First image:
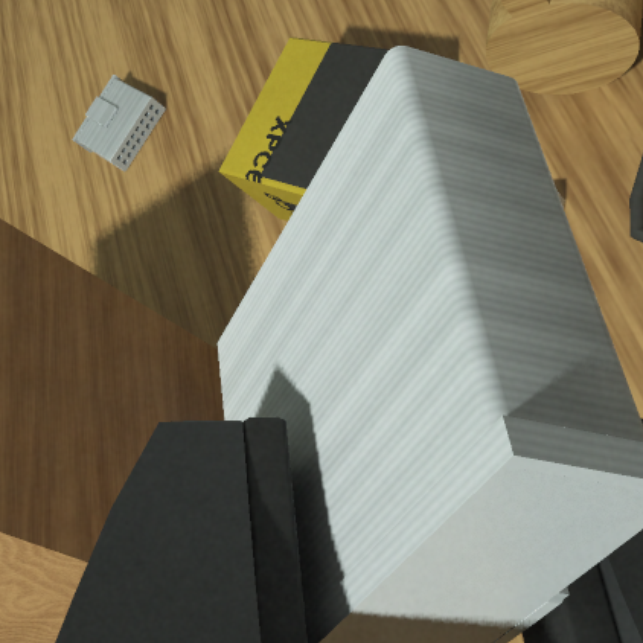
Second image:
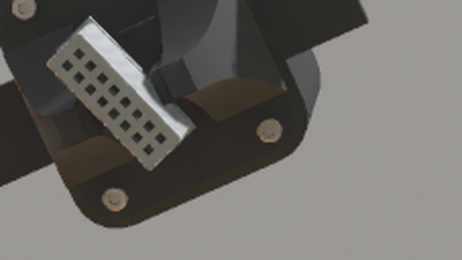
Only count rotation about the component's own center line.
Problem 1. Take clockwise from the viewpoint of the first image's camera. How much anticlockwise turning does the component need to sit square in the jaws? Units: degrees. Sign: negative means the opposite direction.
19.5

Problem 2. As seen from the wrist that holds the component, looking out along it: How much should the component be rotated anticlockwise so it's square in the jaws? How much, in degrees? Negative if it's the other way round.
19.5

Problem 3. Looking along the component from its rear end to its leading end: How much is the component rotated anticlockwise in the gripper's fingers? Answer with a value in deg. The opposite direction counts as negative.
-19.5
